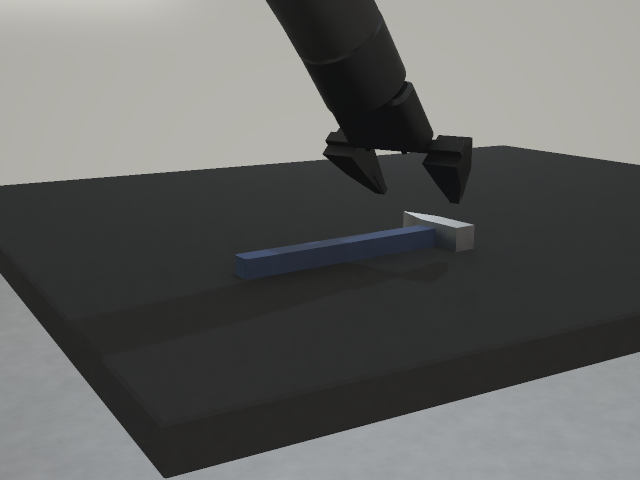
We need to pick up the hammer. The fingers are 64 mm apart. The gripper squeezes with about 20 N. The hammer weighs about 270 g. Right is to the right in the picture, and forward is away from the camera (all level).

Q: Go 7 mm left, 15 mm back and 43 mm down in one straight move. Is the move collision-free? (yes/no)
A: no
